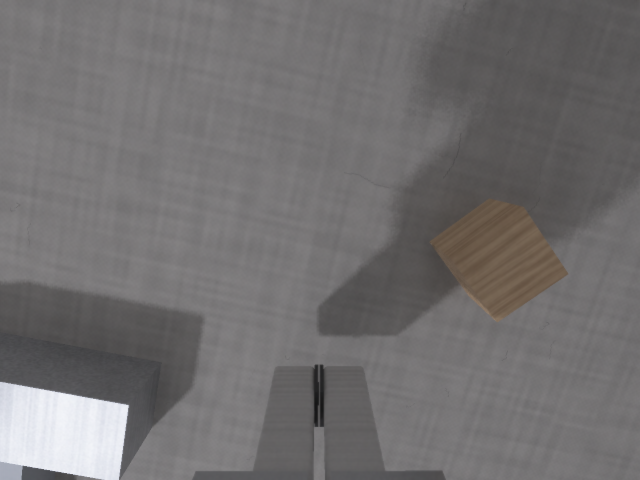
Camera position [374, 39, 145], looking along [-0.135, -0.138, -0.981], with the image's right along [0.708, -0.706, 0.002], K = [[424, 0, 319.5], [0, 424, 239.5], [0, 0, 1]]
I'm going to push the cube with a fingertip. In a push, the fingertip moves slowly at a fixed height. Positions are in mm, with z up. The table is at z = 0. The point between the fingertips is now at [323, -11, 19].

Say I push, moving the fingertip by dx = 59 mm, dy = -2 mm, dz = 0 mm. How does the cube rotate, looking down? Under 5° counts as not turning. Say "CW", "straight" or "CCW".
CW
